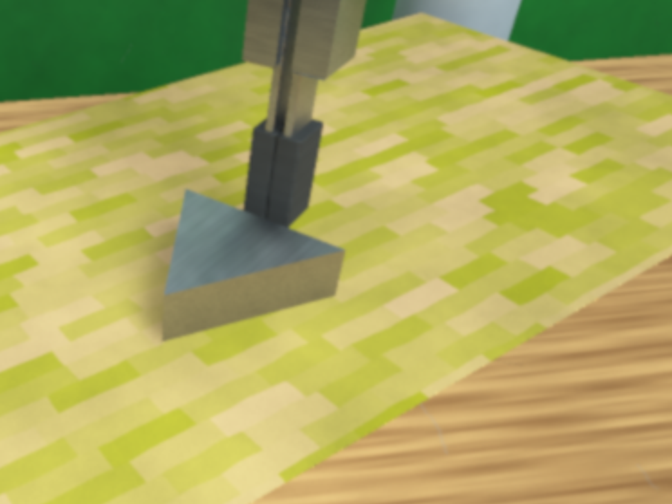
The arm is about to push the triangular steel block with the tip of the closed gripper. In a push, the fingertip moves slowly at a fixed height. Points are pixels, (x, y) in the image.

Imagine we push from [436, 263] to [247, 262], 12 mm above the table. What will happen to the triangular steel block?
It slides, and turns clockwise by about 25° (seen from above).
